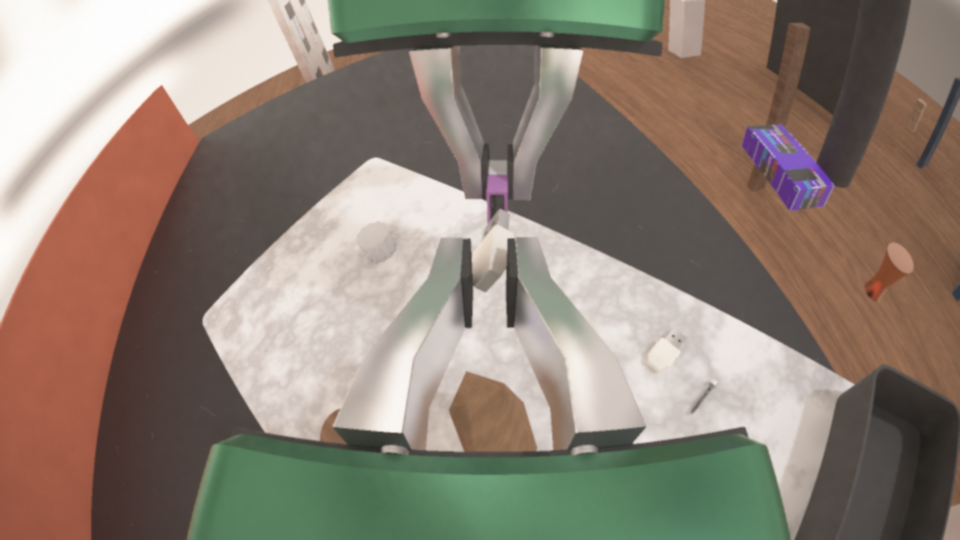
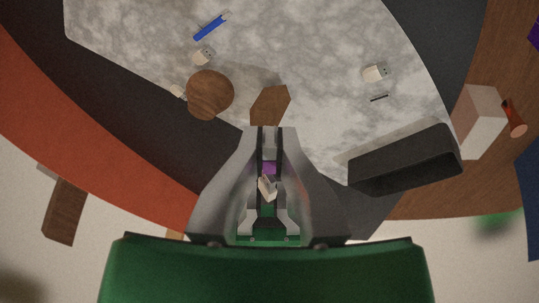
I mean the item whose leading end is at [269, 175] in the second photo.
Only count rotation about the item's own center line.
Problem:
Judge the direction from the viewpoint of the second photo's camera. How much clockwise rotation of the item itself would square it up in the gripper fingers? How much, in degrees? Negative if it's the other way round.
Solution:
31
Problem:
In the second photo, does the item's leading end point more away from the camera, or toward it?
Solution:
Toward
